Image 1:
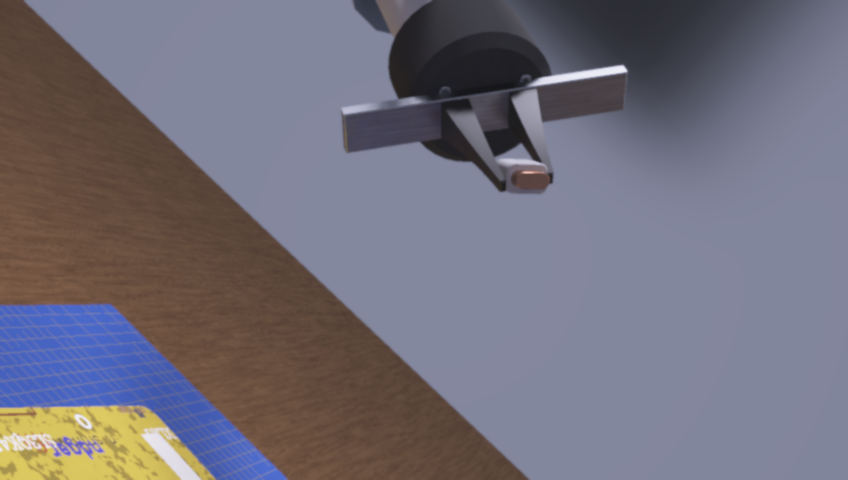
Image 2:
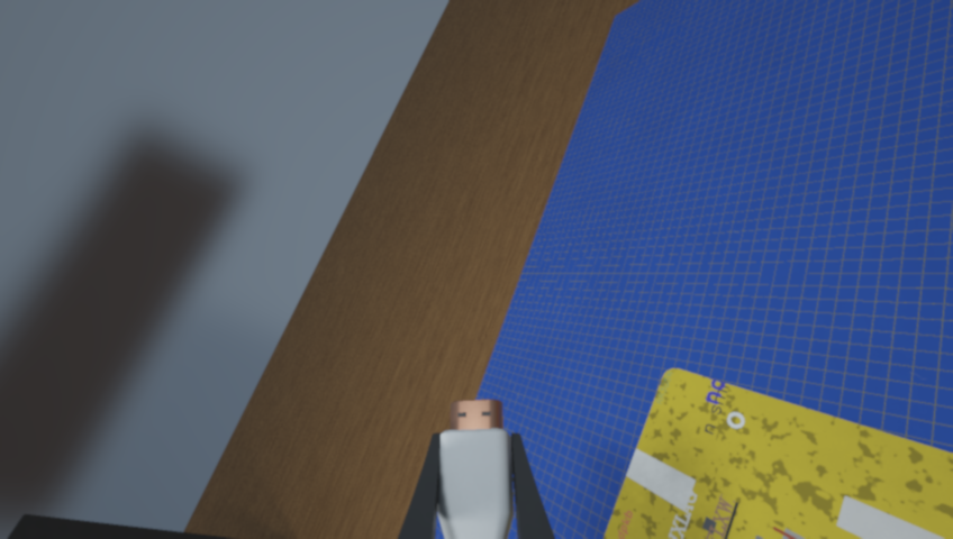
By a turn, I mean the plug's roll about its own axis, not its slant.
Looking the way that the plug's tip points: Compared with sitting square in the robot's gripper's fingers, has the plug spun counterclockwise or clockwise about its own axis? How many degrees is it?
counterclockwise, 11°
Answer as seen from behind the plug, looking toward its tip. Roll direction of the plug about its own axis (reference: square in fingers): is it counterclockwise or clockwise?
counterclockwise
